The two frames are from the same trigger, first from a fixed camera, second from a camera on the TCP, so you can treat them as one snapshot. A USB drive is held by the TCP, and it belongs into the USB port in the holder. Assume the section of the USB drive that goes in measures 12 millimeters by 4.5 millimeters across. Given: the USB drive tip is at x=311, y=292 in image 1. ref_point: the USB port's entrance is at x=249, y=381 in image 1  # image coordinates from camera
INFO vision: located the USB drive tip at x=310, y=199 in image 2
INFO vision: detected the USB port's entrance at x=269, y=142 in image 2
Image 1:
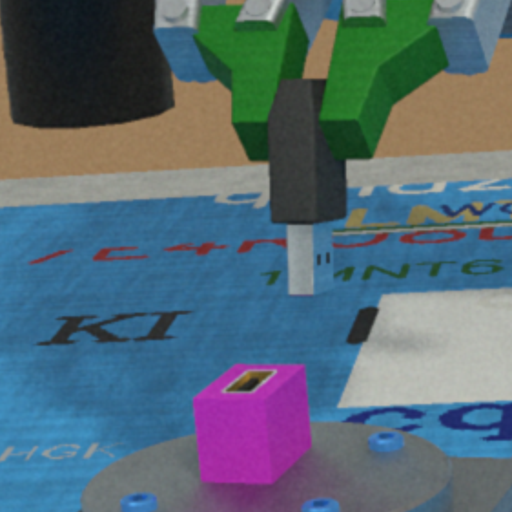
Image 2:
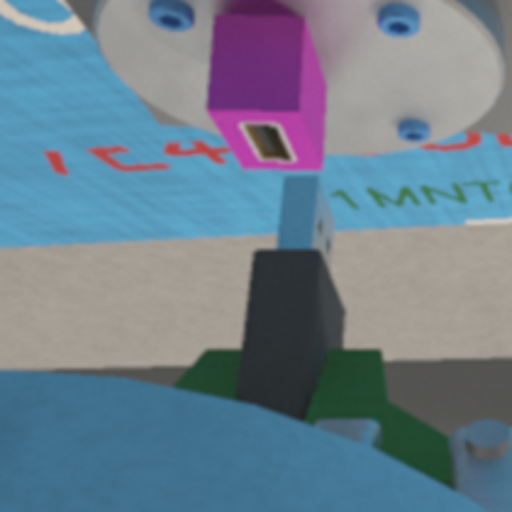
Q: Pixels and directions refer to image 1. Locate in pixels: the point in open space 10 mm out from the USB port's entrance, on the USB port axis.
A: x=244, y=323
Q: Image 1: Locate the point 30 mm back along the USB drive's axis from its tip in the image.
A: x=306, y=113
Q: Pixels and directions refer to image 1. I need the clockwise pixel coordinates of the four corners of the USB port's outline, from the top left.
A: x=223, y=392, x=249, y=371, x=275, y=371, x=250, y=392
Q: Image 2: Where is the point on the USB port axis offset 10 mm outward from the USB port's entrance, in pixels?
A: x=264, y=207
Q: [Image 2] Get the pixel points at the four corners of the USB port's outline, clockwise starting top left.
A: x=242, y=123, x=276, y=124, x=293, y=160, x=262, y=159
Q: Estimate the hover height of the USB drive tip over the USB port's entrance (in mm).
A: 13 mm
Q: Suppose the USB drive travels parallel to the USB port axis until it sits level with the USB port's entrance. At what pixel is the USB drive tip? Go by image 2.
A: x=315, y=111
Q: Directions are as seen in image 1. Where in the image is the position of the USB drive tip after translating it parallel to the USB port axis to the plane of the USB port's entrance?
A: x=317, y=364
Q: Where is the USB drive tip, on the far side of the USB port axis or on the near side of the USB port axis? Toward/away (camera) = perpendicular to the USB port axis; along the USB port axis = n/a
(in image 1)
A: Far side
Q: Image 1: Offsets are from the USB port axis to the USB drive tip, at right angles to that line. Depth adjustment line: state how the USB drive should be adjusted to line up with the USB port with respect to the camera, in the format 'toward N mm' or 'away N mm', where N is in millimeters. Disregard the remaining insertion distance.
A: toward 7 mm
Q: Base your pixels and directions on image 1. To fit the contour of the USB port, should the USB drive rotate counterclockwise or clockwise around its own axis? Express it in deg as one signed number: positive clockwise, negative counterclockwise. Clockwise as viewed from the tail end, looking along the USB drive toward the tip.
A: 2.3
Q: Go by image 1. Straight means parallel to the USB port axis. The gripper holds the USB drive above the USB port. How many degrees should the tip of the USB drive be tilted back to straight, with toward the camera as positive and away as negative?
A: -9.5°
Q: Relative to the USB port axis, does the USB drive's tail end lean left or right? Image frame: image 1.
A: Right
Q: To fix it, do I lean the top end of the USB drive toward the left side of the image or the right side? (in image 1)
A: Left side
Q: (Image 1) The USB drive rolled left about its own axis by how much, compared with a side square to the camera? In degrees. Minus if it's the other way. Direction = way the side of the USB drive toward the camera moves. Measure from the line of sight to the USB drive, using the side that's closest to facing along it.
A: 17.4
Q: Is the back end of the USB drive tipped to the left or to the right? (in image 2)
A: left
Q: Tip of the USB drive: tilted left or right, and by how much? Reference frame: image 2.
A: Right by 2.3°
